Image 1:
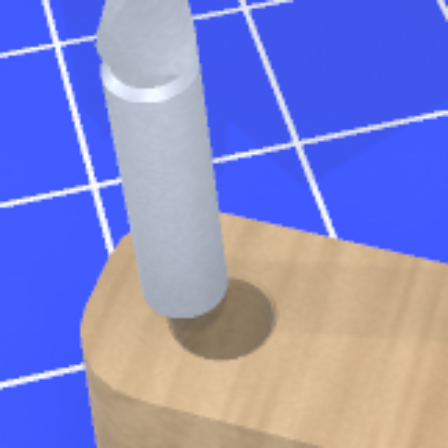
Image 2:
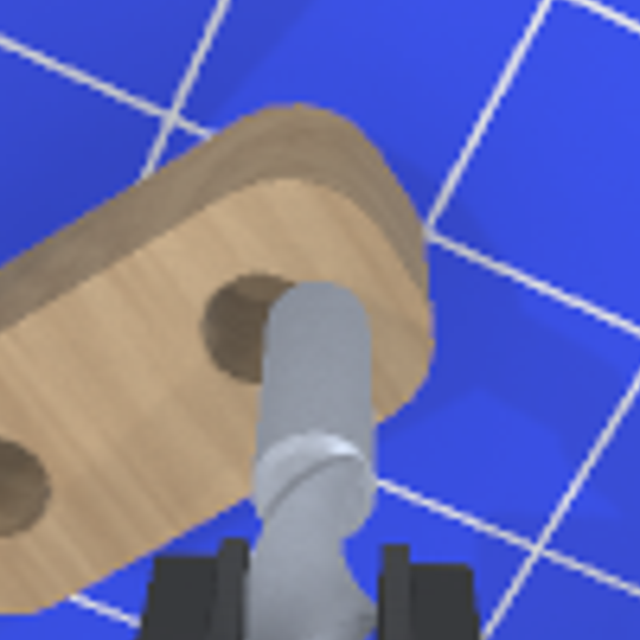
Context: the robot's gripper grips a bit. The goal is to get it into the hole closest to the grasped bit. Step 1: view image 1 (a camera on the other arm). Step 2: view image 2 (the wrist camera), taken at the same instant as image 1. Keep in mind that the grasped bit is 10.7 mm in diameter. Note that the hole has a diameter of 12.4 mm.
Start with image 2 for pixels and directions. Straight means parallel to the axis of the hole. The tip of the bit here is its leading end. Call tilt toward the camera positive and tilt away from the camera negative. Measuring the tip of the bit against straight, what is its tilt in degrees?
-3°

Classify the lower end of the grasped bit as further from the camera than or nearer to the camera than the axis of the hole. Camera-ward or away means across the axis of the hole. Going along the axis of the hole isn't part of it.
Nearer
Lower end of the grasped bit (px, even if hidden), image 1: [185, 288]
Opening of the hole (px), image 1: [222, 315]
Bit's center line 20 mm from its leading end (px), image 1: [169, 184]
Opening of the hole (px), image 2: [261, 332]
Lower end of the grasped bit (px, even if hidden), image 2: [318, 325]
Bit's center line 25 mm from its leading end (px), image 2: [315, 420]
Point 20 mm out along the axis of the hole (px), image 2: [252, 418]
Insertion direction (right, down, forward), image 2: [-0.01, -0.46, 0.89]
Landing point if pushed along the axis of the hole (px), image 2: [318, 324]
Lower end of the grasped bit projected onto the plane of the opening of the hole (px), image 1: [185, 290]
